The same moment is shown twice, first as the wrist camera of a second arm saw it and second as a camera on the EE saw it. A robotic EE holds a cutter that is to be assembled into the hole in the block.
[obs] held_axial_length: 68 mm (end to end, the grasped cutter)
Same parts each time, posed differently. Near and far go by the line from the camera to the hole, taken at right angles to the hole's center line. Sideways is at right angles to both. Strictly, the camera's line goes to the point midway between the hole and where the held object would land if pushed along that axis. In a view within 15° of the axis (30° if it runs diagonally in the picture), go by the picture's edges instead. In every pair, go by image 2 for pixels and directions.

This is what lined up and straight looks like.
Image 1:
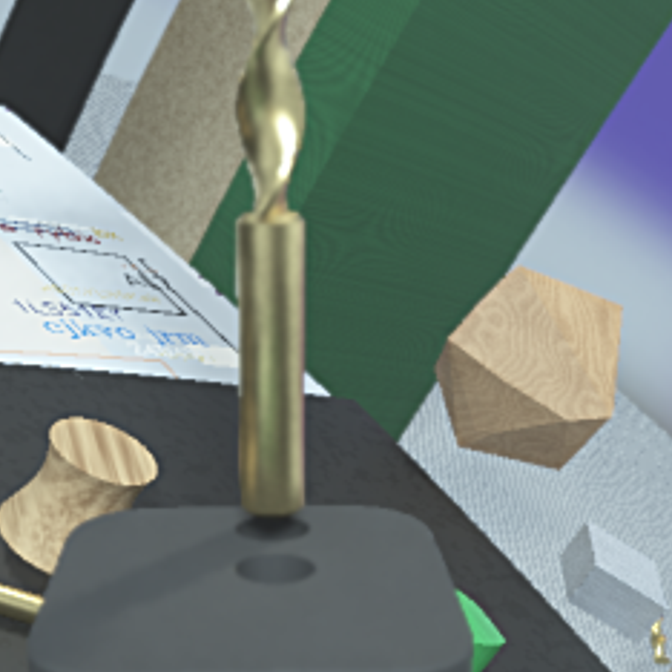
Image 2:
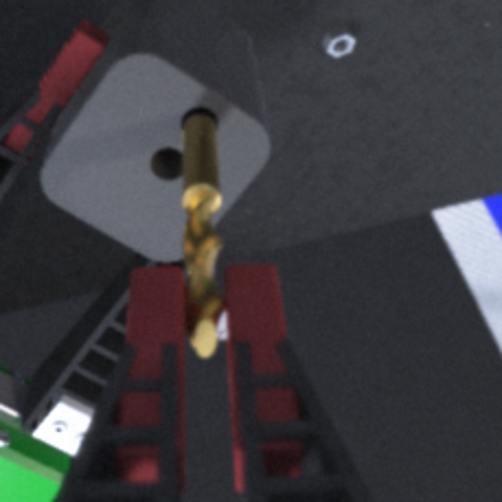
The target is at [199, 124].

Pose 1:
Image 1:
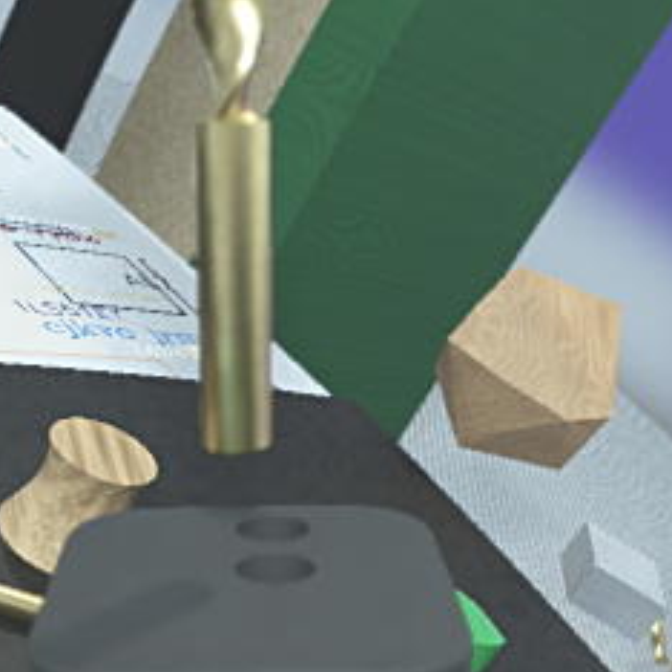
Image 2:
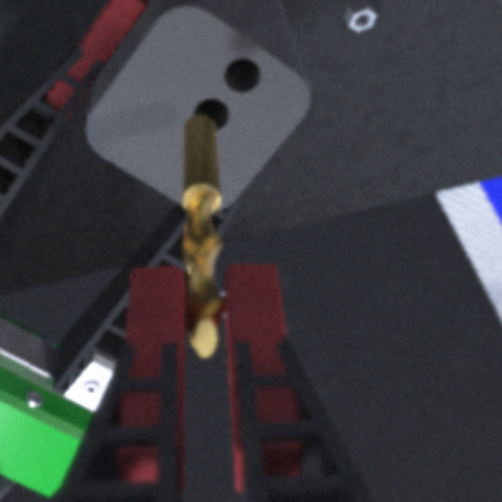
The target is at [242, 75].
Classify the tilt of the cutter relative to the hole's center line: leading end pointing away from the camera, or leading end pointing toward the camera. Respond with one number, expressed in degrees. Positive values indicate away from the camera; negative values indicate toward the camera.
0.0
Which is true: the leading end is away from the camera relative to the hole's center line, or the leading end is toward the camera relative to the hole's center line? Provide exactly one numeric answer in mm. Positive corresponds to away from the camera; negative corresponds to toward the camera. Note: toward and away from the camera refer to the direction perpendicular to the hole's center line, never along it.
5.9
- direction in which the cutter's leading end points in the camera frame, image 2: [-0.04, -0.55, 0.83]
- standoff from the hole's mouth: 11.9 mm

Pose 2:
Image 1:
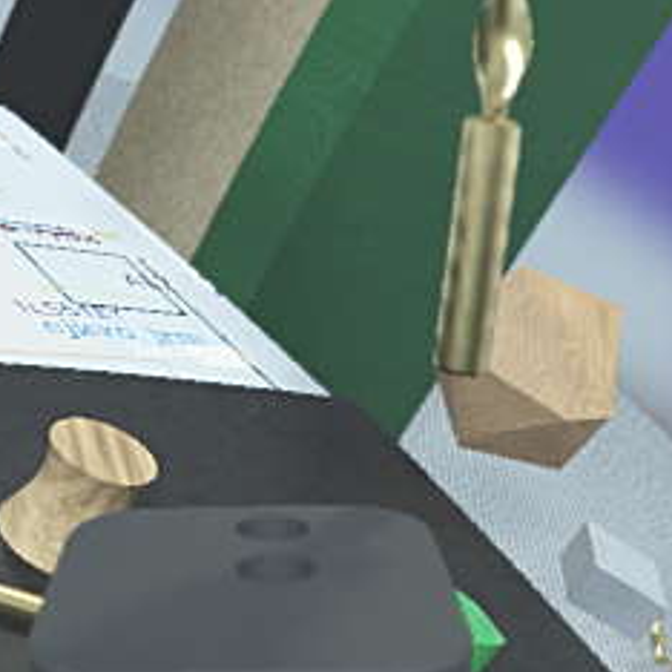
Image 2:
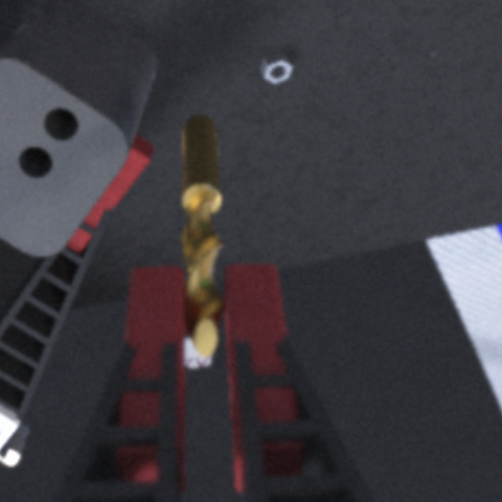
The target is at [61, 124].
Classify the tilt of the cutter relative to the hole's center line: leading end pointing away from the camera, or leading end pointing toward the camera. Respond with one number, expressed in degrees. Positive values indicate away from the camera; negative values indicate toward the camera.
-1.9
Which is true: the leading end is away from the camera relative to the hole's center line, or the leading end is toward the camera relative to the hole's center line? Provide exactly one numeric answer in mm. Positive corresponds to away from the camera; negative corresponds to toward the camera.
-14.7
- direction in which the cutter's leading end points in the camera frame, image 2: [-0.04, -0.55, 0.83]
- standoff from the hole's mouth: 12.3 mm

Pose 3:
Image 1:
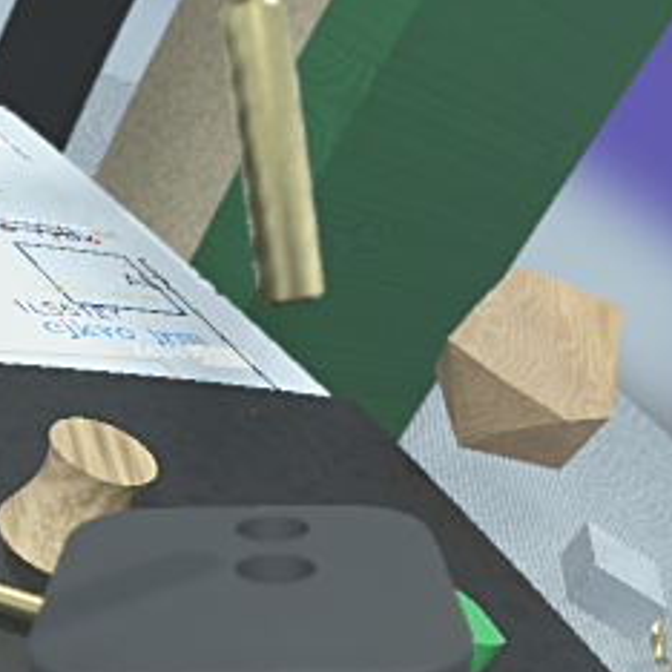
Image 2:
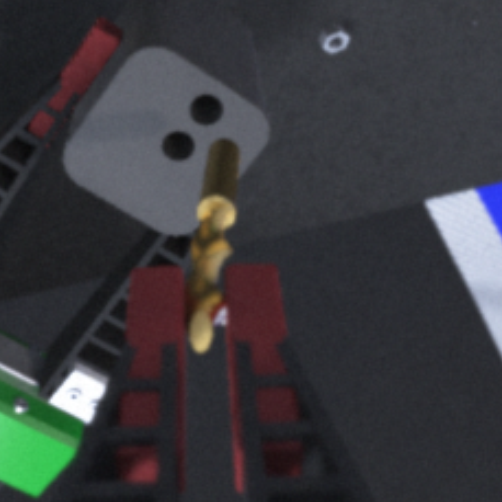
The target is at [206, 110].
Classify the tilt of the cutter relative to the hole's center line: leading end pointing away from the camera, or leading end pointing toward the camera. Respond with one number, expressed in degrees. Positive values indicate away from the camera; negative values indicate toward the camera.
5.6
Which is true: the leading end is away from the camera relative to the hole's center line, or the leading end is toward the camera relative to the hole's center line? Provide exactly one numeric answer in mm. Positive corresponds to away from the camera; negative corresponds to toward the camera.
-0.6
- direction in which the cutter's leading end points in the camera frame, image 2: [0.04, -0.47, 0.88]
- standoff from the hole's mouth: 23.7 mm

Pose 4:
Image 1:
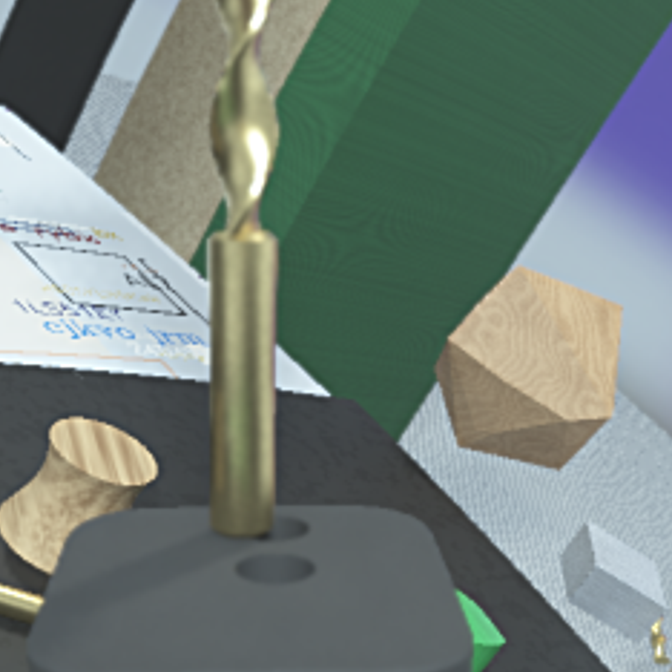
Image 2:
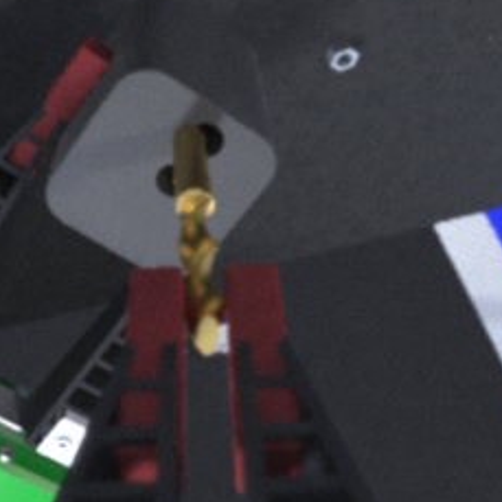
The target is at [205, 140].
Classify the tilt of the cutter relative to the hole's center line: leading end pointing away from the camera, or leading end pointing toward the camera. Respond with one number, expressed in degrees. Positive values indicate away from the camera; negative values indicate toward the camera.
1.5
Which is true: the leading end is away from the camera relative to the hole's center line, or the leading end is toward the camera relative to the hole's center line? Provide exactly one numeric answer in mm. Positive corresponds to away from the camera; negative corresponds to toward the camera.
-0.7
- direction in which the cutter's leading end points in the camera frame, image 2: [-0.08, -0.51, 0.85]
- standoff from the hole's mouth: 0.3 mm
